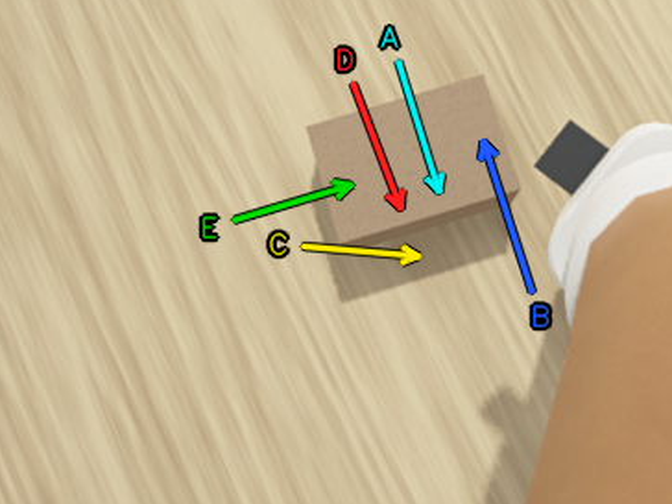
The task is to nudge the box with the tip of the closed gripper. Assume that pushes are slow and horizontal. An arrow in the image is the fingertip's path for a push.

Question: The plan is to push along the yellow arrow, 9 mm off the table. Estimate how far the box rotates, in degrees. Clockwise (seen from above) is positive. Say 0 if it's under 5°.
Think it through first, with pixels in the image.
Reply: The push goes from (303, 246) to (418, 256).
In the image, it goes mostly right.
The center of mass is at (413, 166). Projected to the push's height, it's at (413, 171).
The push's line passes below the center of mass.
Pushing right, below the center of mass, turns it counterclockwise.
Answer: -33
